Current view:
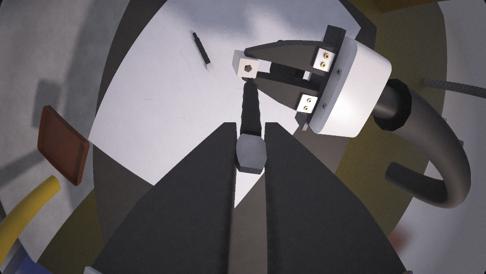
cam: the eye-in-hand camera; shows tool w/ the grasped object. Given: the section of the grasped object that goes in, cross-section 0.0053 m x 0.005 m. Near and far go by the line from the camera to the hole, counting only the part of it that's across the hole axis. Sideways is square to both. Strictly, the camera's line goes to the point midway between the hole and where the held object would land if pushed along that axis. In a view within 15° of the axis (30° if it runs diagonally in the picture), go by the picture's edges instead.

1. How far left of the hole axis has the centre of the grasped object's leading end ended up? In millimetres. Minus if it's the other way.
3.1
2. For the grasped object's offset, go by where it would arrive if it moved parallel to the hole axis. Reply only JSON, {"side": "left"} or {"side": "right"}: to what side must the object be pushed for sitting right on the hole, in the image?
{"side": "right"}
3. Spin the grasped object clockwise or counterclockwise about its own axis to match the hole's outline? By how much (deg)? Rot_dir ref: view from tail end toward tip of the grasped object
Unclear from this view: probably between 21° clockwise and 15° counterclockwise. I'd look again from closer, or from another side.
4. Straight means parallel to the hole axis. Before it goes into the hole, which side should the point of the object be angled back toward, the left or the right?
It should be angled back toward the left.
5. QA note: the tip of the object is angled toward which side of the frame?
Right
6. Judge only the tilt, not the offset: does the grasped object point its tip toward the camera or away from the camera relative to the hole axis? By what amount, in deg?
away, 8°
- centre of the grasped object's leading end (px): (250, 81)
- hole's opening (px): (248, 68)
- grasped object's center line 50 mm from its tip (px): (250, 126)
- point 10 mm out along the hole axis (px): (251, 73)
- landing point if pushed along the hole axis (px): (244, 70)
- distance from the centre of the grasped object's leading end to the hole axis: 3.1 mm
